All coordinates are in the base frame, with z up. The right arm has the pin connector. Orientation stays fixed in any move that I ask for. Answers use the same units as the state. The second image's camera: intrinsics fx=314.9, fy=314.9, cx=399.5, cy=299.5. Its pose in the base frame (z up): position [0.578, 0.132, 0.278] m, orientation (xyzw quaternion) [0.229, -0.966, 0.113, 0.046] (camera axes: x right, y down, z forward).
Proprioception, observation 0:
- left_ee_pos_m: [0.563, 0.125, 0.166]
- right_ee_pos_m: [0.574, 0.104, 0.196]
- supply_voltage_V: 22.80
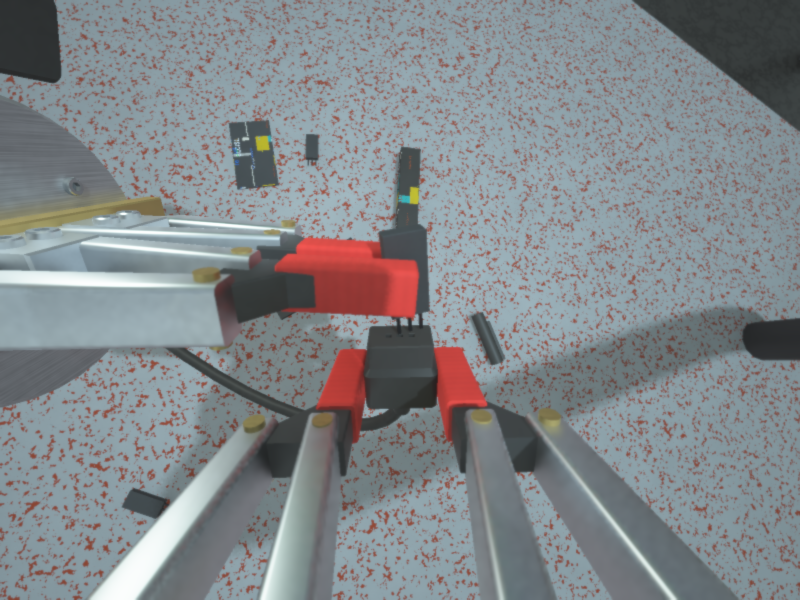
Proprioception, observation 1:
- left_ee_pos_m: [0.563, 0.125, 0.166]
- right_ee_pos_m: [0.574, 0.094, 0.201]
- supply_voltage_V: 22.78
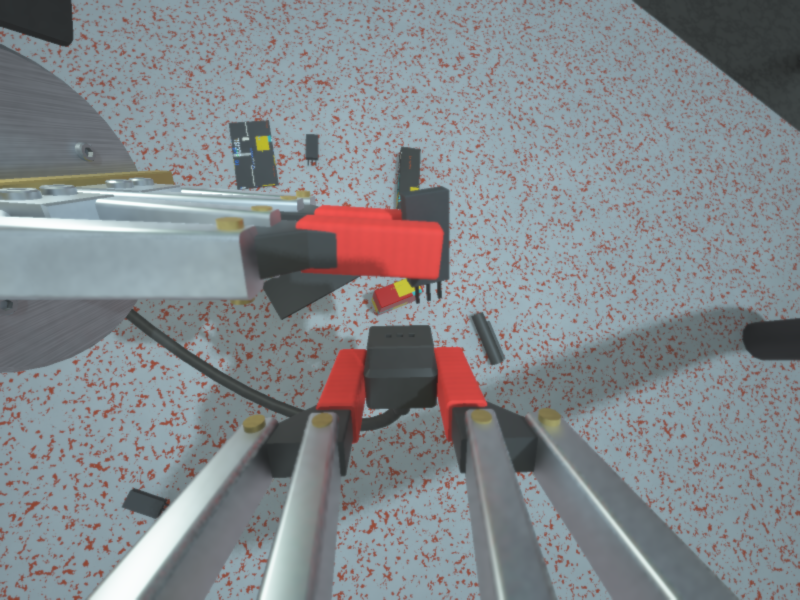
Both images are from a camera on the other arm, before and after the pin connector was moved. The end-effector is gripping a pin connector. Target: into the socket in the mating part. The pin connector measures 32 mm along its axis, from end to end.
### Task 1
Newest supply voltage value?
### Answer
22.78 V
